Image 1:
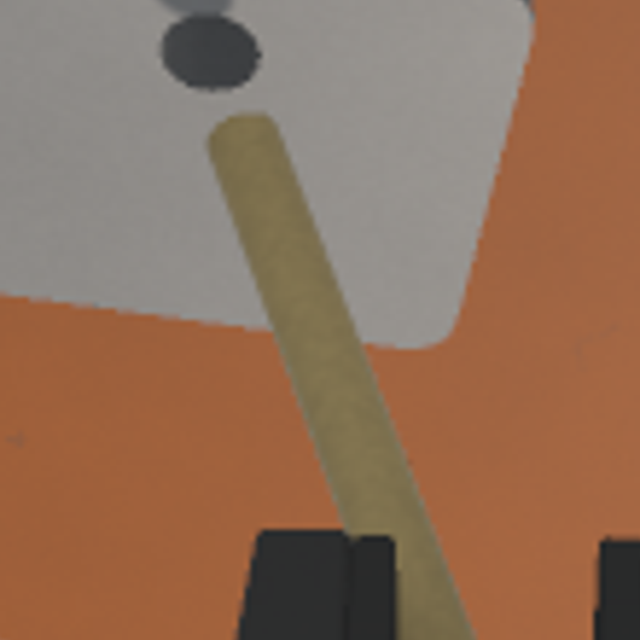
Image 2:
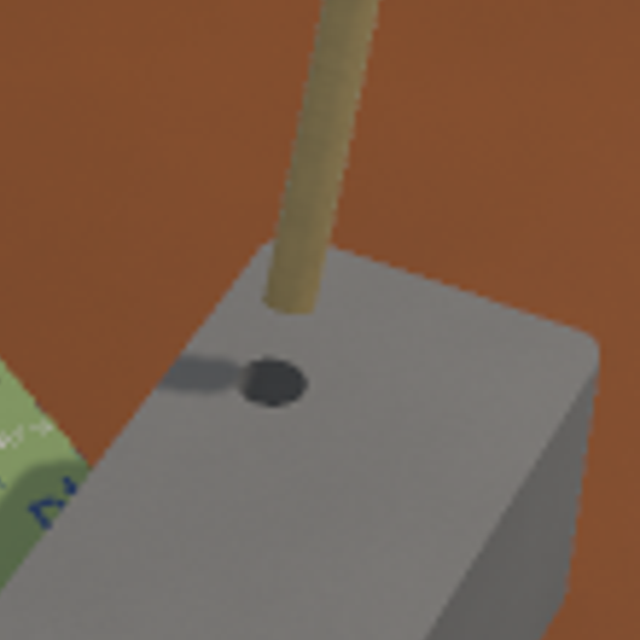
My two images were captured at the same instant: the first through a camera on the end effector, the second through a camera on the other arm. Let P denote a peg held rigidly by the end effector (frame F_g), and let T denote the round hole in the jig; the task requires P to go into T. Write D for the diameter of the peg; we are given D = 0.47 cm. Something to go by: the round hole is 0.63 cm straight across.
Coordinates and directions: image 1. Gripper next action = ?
Swing the peg's back end 18.8° to the left, pivoting on its tip. Shift the peg 0.3 cm to the left. Then guide it straight in.
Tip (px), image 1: (242, 140)
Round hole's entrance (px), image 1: (210, 53)
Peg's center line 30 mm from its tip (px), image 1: (384, 518)
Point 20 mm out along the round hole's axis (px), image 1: (186, 283)
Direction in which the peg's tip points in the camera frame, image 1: [-0.31, -0.79, 0.53]
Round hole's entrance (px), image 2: (271, 382)
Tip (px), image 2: (289, 303)
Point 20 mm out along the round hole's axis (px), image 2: (283, 206)
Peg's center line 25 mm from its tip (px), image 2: (343, 37)
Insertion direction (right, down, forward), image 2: [-0.03, 0.75, 0.66]
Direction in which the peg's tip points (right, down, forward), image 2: [-0.17, 0.90, 0.41]
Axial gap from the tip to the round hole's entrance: 0.7 cm
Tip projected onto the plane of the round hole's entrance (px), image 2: (284, 366)
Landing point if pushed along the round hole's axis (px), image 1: (250, 60)
